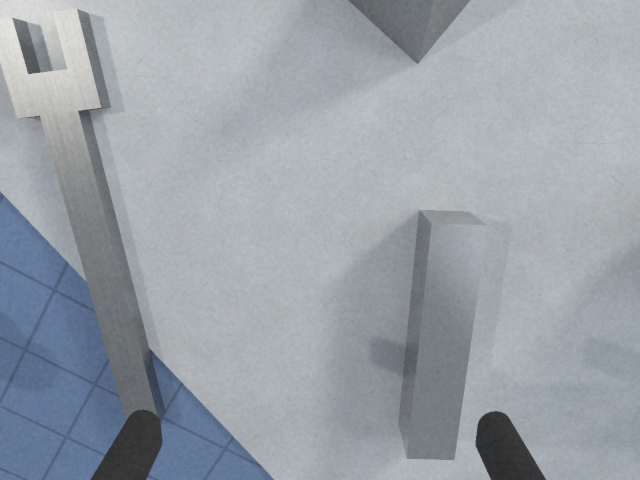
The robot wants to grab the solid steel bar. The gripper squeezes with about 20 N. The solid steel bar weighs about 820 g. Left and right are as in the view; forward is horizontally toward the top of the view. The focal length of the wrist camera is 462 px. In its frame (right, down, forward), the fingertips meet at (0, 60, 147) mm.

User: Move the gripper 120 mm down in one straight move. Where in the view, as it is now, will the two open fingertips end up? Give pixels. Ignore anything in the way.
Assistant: (232, 285) and (406, 286)

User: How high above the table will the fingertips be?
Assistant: -4 mm

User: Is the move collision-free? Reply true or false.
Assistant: false
